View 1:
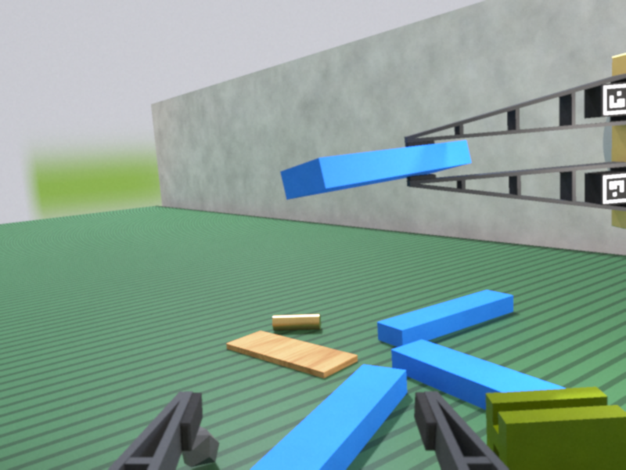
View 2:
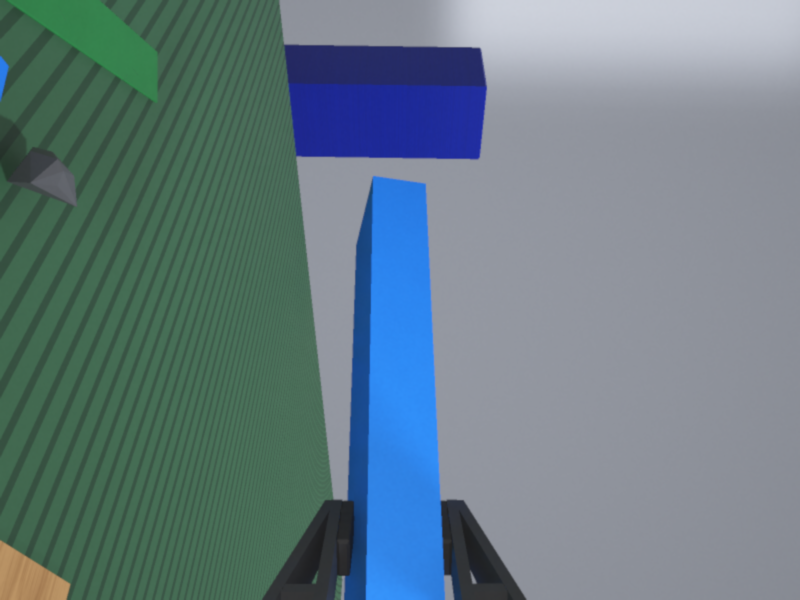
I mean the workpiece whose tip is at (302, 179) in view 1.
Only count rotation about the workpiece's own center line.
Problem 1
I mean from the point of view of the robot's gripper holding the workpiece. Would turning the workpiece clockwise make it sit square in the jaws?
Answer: no
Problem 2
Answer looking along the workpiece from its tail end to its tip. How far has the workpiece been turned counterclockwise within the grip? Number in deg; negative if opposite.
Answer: -12
